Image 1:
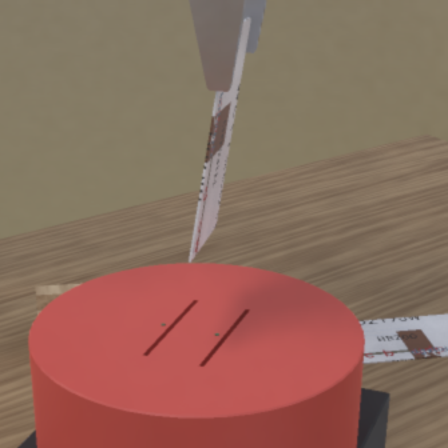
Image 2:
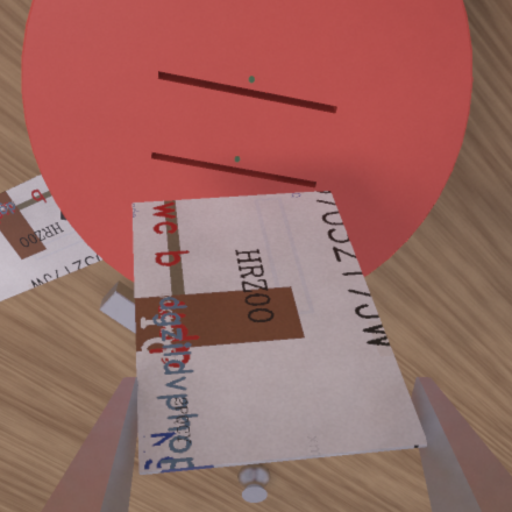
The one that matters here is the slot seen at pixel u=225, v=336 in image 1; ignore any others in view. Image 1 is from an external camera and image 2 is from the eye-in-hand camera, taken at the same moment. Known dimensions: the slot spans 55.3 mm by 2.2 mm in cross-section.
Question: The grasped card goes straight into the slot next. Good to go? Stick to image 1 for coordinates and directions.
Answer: No. Tilt the grasped card's rear end 9° left and 5° towards the camera, pivoting on its tip. Roll it 10° clockwise, as seen from its rear end. Shift the grasped card 9.4 mm right and 1.2 mm towards the camera. Then slide it straight in.
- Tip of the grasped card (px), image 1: (203, 243)
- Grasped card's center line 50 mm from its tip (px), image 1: (223, 119)
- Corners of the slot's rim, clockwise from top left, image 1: (245, 309), (250, 310), (203, 366), (198, 365)
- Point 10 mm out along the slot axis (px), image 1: (226, 314)
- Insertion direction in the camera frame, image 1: [-0.04, 0.87, 0.50]
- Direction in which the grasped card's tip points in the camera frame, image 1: [-0.19, 0.90, 0.39]
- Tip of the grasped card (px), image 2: (232, 197)
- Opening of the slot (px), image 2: (235, 170)
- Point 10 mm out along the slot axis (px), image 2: (235, 183)
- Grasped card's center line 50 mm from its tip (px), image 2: (258, 325)
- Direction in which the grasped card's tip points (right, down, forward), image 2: [-0.12, -0.78, 0.62]
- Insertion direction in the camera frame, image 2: [0.00, -0.69, 0.72]
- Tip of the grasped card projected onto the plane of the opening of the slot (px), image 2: (233, 141)
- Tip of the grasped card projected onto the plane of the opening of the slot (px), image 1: (203, 334)
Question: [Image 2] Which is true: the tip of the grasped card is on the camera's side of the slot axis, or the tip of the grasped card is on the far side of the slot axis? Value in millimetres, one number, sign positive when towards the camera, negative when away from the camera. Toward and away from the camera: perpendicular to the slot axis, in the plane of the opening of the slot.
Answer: 9.5
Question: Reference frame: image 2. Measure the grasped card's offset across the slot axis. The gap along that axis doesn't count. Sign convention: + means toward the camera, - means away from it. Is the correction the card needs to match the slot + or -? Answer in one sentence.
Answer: The correction is -.
